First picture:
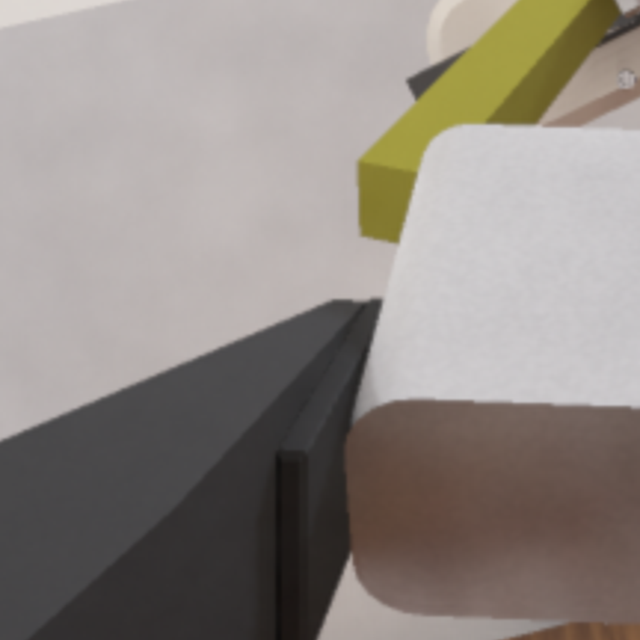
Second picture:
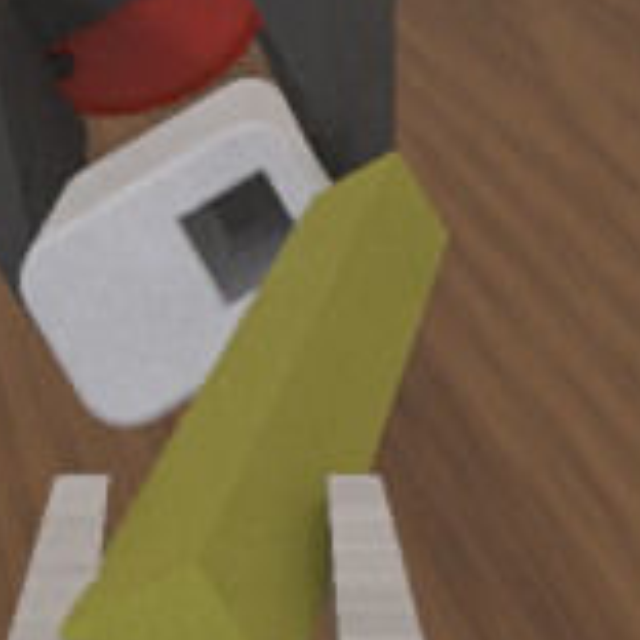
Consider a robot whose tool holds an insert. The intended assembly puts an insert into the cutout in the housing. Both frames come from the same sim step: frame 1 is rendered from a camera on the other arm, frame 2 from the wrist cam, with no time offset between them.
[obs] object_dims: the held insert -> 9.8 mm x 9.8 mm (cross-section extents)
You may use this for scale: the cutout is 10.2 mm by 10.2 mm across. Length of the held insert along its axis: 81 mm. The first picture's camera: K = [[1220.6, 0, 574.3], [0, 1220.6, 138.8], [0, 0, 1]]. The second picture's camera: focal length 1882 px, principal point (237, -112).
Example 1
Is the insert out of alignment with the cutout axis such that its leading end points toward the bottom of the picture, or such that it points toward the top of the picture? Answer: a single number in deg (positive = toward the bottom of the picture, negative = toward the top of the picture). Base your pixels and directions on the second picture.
-9

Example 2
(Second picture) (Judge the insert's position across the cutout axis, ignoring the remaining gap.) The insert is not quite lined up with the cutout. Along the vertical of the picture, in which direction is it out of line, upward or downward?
Upward

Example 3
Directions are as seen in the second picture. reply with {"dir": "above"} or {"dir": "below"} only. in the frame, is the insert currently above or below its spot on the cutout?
{"dir": "above"}

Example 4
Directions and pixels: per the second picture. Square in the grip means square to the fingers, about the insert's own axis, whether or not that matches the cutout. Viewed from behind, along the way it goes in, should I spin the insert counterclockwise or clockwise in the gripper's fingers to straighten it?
clockwise

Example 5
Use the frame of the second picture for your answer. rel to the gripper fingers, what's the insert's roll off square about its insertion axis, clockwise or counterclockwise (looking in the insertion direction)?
counterclockwise

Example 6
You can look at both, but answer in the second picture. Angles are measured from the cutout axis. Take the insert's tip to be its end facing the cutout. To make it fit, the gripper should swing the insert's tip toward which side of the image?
Left

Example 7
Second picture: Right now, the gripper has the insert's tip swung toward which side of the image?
Right
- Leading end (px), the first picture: (398, 207)
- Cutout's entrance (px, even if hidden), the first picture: (513, 210)
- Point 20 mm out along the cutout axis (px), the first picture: (523, 123)
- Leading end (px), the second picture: (380, 215)
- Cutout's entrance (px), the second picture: (245, 238)
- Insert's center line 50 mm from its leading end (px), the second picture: (279, 435)
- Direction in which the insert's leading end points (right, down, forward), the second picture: [0.22, -0.15, 0.96]
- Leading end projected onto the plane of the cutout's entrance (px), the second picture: (376, 204)
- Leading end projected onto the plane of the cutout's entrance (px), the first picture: (390, 235)

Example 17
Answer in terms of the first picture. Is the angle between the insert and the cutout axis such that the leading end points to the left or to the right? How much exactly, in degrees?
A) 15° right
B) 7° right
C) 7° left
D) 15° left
D

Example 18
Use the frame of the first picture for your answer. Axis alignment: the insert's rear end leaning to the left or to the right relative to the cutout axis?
Right
